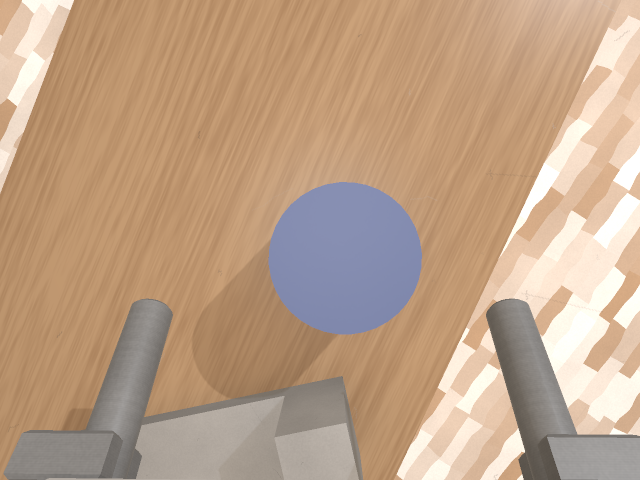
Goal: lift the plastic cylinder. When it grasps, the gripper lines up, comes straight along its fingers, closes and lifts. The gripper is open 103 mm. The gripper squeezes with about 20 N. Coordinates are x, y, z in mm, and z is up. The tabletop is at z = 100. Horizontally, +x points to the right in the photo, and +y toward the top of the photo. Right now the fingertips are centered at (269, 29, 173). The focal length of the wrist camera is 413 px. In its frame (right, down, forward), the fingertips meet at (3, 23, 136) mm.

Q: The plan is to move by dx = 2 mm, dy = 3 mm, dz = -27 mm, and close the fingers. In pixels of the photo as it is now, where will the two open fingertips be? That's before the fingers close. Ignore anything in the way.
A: (203, 284) and (465, 284)

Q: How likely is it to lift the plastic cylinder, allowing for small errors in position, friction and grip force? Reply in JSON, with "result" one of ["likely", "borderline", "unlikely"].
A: {"result": "borderline"}
